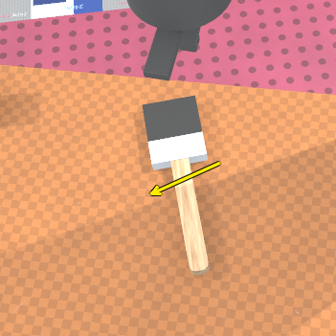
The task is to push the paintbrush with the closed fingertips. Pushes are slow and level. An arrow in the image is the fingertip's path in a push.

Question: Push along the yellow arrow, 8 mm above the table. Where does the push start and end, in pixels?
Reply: From (218, 163) to (151, 193)

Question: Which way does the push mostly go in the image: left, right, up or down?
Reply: left

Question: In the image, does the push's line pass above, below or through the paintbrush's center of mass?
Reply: Below it

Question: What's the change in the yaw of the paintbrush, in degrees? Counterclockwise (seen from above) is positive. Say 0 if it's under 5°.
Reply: -31
